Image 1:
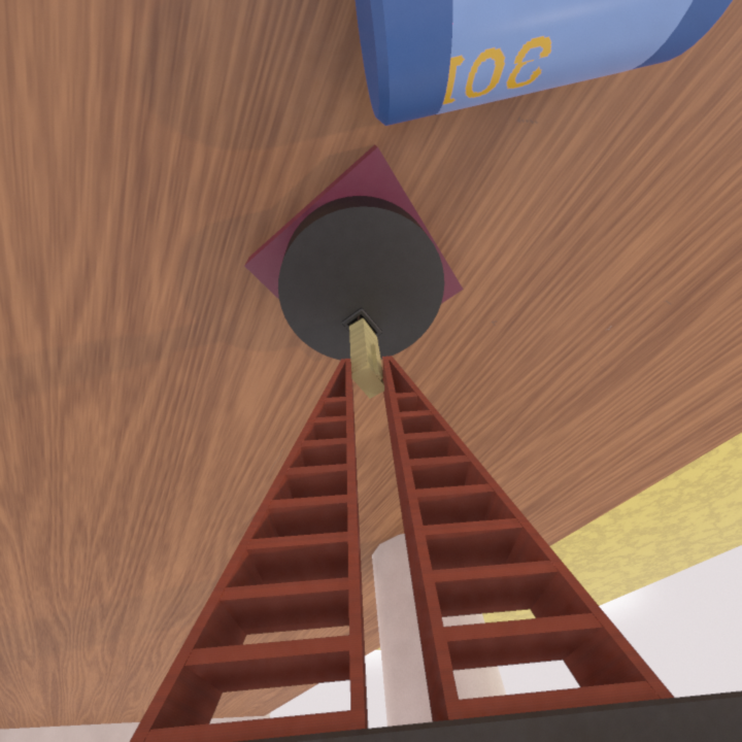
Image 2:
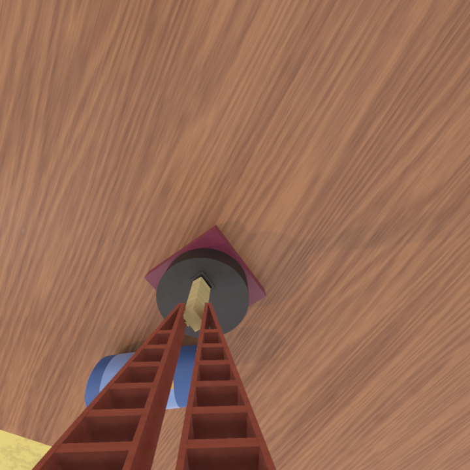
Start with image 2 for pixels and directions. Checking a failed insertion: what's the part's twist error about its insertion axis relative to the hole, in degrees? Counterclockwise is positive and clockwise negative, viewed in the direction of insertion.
-4°
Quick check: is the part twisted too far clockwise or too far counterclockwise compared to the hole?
clockwise
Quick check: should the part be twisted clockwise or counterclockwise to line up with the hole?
counterclockwise
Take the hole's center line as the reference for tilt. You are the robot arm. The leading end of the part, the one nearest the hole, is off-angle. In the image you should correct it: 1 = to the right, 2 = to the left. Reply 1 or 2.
1
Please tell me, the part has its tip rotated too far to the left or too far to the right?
Too far to the left.
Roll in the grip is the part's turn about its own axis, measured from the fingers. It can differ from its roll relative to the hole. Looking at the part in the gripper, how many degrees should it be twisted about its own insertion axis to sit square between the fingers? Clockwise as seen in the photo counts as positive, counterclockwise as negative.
31°
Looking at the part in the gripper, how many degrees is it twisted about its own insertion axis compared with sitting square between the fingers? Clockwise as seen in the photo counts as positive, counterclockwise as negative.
-31°
